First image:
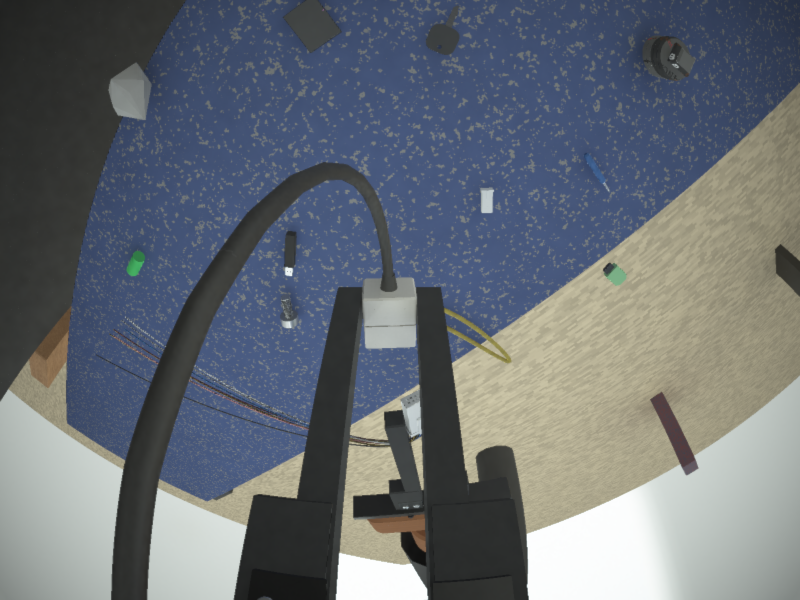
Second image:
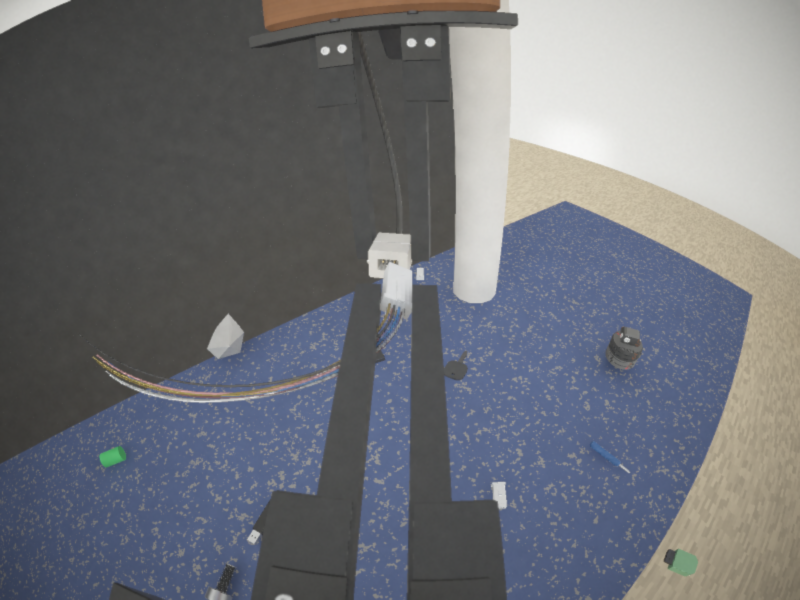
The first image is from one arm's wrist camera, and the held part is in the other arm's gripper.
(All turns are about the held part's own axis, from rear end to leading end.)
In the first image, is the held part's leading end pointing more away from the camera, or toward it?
Toward
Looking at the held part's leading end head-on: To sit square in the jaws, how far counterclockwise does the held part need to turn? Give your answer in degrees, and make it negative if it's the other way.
-24
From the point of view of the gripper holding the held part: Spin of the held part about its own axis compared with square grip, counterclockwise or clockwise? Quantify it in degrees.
24° clockwise
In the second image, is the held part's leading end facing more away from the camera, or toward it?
Away
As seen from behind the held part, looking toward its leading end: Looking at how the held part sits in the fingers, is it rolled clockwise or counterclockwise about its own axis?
Clockwise
